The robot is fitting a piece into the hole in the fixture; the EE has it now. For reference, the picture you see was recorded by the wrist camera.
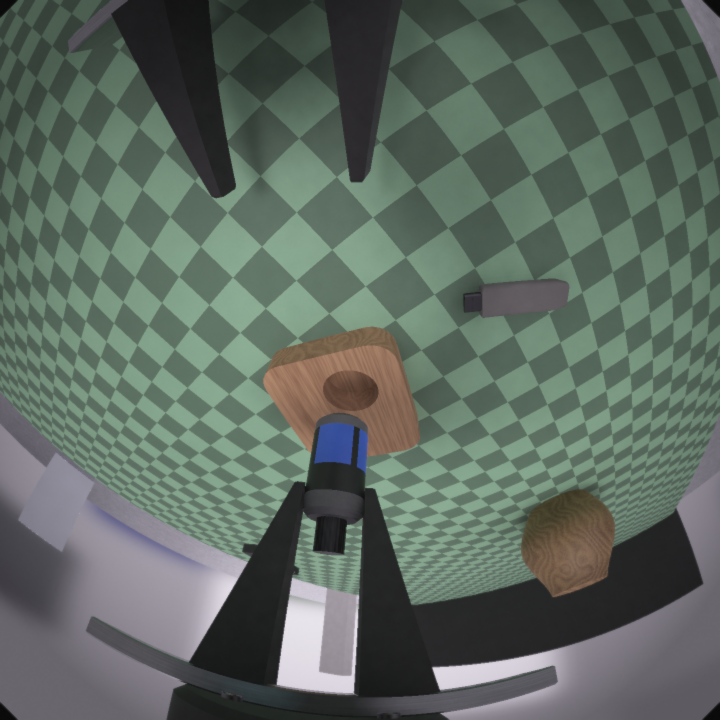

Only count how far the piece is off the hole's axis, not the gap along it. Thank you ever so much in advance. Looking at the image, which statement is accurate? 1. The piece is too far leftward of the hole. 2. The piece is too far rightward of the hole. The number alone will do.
1

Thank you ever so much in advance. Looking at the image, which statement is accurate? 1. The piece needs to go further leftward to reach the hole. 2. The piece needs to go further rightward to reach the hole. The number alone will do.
2

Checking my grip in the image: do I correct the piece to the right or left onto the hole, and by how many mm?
Right, 1.8 mm

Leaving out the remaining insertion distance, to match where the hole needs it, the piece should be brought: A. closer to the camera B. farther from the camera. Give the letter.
A

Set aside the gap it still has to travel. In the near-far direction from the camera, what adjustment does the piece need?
Move it nearer the camera.

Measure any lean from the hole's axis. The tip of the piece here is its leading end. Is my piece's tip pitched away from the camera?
No.

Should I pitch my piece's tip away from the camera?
Yes.
